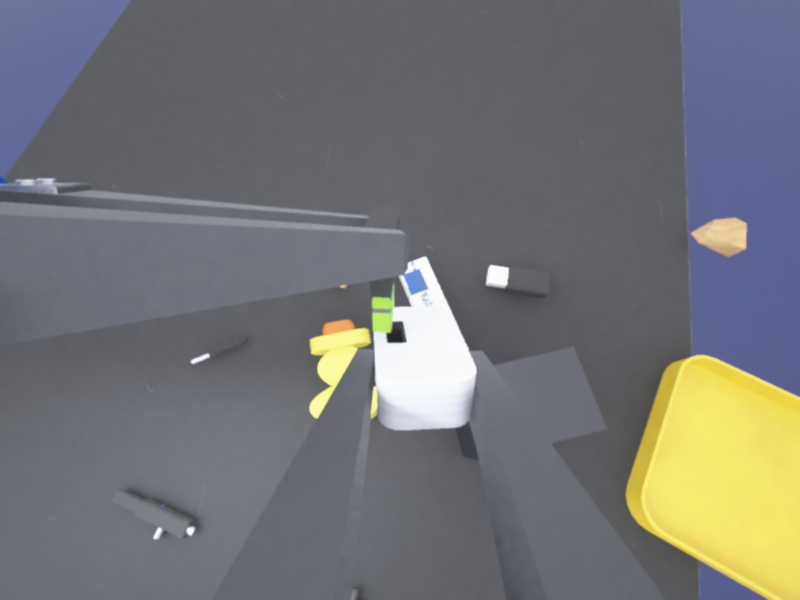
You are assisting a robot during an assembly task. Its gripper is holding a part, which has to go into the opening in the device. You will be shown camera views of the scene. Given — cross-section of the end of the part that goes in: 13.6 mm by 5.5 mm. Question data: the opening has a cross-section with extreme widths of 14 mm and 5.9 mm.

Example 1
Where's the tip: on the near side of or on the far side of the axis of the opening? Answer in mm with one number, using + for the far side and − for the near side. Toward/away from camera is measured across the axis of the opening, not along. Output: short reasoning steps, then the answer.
Tip at (384, 319), opening at (395, 331)
Gap along the axis ≈ 4.7 mm
Pushed straight in, it lands at (384, 332)
Its miss has a component of 1.1 px to the near side
Scale that way ≈ 1.56 px/mm
Offset = 1.1 / 1.56 = 0.7 mm
Answer: -0.7
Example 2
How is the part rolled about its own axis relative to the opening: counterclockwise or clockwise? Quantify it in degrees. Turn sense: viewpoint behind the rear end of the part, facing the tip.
Clockwise, 8°
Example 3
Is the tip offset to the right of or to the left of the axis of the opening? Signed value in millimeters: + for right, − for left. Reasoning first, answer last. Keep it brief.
Tip at (384, 319), opening at (395, 331)
Gap along the axis ≈ 4.7 mm
Pushed straight in, it lands at (384, 332)
Its miss has a component of 11.3 px left
Scale that way ≈ 3.1 px/mm
Offset = 11.3 / 3.1 = 3.6 mm
Answer: -3.6
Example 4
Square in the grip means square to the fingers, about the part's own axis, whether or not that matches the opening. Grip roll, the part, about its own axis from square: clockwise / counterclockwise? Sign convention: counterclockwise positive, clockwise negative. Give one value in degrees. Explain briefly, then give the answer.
Across its tip, its midline runs from (375, 319) to (392, 320)
Square in the fingers, that would run from (375, 320) to (392, 318)
So it's rolled about 16° clockwise
Answer: -16
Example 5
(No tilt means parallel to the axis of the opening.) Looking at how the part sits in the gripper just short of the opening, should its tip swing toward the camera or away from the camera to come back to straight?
Its tip should swing 8° toward the camera.
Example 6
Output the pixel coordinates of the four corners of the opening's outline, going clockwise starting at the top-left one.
(385, 321), (402, 321), (406, 342), (387, 343)
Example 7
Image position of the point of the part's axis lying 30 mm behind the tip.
(382, 231)
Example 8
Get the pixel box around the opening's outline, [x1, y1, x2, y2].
[385, 321, 406, 343]
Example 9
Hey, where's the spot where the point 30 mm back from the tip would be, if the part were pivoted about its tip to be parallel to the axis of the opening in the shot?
(383, 226)
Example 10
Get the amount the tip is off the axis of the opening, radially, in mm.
3.7 mm
